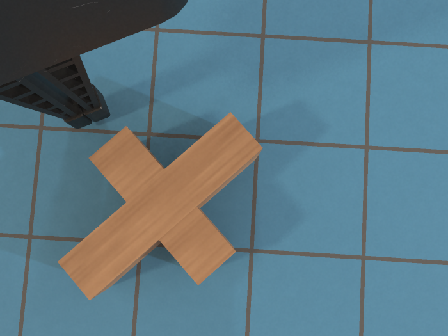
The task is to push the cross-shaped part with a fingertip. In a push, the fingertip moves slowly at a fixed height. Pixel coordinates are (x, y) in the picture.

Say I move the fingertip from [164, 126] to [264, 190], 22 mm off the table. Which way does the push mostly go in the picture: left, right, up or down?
right

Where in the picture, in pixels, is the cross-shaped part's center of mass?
[166, 205]

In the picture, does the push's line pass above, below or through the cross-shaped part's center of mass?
Above it

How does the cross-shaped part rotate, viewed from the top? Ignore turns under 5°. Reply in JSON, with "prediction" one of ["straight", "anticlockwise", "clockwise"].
{"prediction": "clockwise"}
